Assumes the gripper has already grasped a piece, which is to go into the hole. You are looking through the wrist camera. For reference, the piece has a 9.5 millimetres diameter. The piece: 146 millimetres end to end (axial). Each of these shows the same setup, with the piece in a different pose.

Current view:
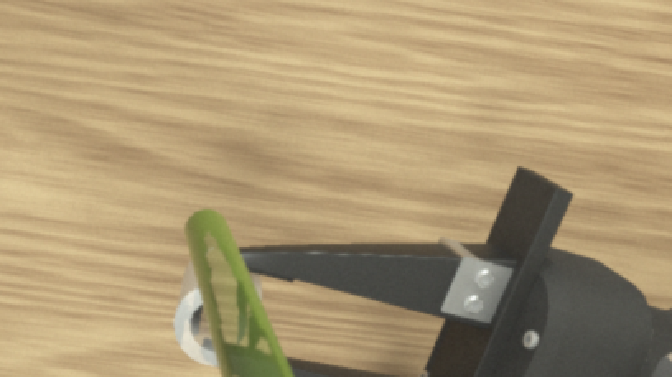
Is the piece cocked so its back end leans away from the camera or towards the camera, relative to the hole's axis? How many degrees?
2° towards
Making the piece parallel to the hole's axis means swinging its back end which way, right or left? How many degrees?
7° left
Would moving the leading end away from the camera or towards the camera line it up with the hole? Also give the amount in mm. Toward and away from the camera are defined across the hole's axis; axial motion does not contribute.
32.4 mm away

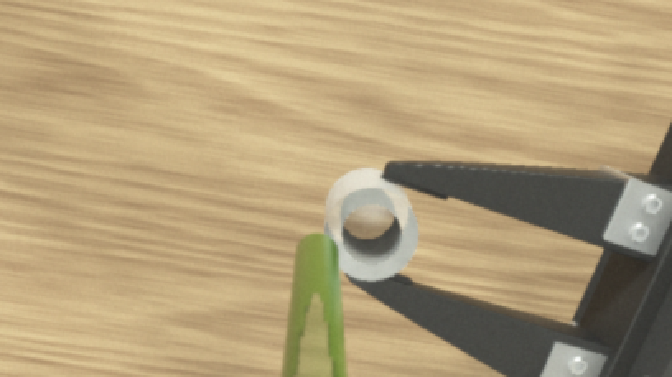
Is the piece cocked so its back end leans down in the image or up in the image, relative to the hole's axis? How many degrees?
0°
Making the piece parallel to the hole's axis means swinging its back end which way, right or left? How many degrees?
1° left

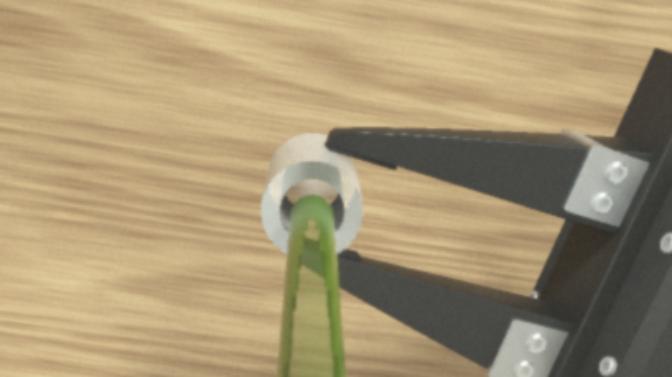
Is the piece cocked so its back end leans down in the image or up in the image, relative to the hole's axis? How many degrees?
0°
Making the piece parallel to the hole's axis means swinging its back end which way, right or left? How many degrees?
0°
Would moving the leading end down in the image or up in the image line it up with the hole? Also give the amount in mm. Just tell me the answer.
0.0 mm

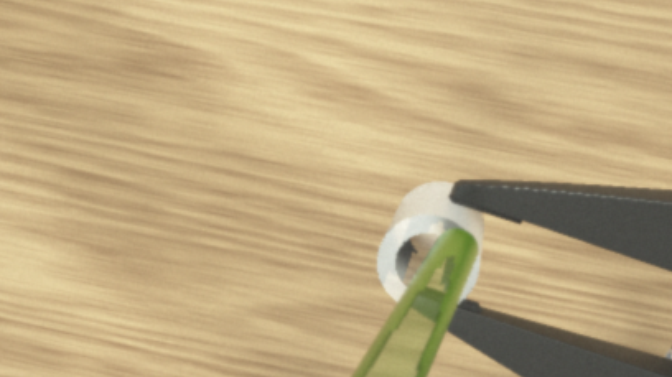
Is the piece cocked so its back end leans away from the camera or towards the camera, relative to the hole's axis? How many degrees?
2° towards
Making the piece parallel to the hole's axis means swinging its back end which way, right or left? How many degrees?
4° right
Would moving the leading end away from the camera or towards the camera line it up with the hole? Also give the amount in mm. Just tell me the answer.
5.8 mm away
